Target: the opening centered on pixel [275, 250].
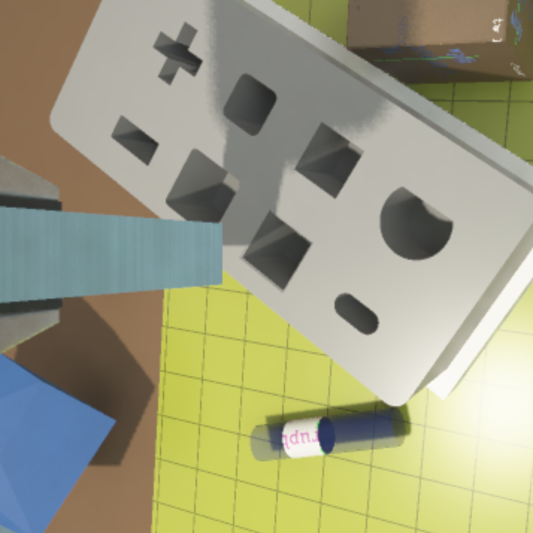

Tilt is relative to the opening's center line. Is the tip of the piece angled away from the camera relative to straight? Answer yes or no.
yes
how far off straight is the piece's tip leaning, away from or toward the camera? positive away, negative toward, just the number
+2°
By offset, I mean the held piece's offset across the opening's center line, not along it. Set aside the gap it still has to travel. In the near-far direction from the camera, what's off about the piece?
It's too far from the camera.
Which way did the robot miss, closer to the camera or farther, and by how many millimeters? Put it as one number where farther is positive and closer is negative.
+13.0 mm
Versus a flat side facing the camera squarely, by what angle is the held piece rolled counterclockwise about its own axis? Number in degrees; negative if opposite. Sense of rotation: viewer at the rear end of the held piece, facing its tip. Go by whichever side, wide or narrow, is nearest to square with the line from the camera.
0
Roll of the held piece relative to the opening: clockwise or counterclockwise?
counterclockwise
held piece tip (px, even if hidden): (197, 254)
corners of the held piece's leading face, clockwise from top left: (174, 226), (221, 225), (221, 282), (174, 281)
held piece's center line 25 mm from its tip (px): (143, 254)
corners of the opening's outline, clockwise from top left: (268, 210), (311, 243), (282, 290), (241, 257)
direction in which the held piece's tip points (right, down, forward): [0.36, 0.00, 0.93]
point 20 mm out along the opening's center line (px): (242, 253)
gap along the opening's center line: 24.1 mm
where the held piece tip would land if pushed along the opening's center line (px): (241, 250)
